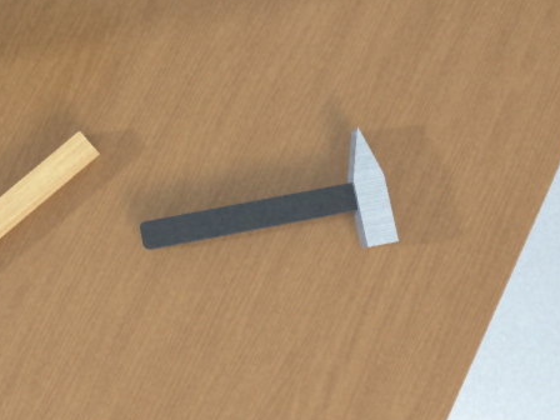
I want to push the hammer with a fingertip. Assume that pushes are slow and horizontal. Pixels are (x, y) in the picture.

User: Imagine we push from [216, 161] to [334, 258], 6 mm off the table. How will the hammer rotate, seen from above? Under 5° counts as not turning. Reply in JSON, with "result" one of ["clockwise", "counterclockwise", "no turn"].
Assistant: {"result": "counterclockwise"}
